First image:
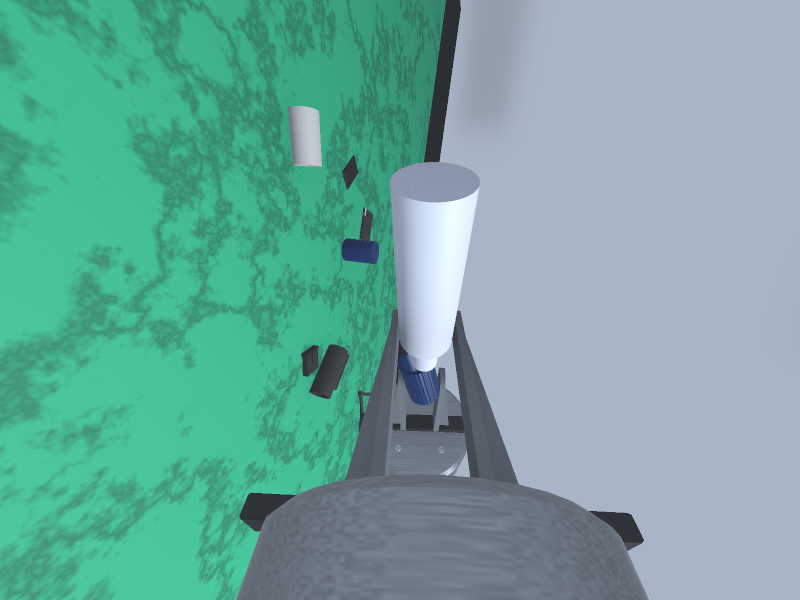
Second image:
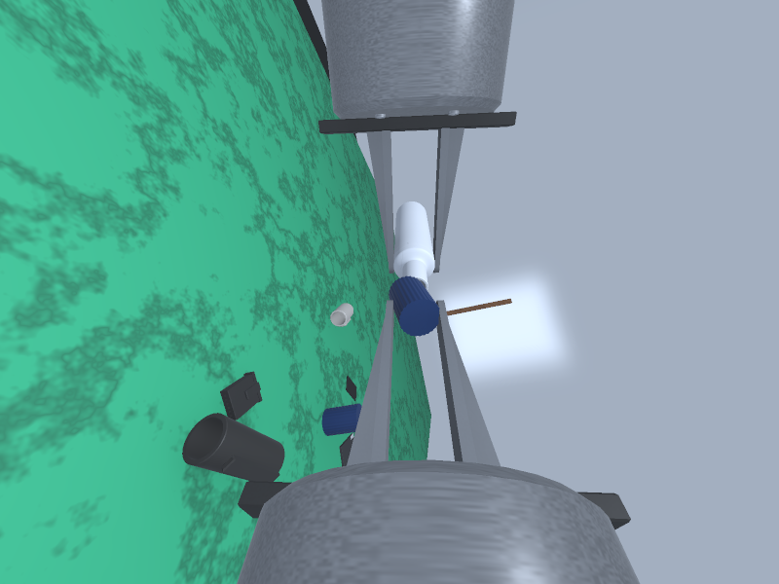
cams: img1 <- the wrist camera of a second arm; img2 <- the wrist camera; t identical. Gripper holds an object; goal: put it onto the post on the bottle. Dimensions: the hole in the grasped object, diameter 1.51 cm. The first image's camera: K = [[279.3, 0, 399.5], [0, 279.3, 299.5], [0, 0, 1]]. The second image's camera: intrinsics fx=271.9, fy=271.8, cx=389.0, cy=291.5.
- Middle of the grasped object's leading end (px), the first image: [414, 361]
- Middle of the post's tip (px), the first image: [424, 360]
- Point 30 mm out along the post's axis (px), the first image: [422, 384]
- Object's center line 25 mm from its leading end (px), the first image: [423, 387]
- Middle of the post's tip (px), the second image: [415, 287]
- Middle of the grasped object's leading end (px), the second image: [406, 292]
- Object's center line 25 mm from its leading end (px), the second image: [418, 314]
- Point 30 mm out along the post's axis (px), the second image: [417, 324]
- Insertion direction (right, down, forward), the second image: [0.04, -0.61, 0.79]
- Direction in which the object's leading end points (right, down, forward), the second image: [-0.18, -0.42, 0.89]
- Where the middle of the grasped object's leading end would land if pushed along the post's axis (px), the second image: [406, 289]
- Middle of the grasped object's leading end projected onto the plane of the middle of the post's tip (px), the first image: [415, 358]
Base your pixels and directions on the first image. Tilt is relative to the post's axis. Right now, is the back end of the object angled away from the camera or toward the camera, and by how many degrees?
Toward the camera, 12 degrees
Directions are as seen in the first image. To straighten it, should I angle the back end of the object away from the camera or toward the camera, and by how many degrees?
Away from the camera, 12 degrees
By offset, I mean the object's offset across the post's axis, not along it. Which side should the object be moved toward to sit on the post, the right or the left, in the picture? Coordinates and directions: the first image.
right
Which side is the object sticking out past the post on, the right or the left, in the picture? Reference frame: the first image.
left
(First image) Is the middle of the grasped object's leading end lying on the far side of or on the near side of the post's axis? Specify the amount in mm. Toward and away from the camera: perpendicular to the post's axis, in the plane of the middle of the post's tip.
Far side, 1 mm
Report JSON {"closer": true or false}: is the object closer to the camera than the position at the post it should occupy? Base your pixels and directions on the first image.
{"closer": false}
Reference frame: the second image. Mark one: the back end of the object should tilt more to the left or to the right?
left
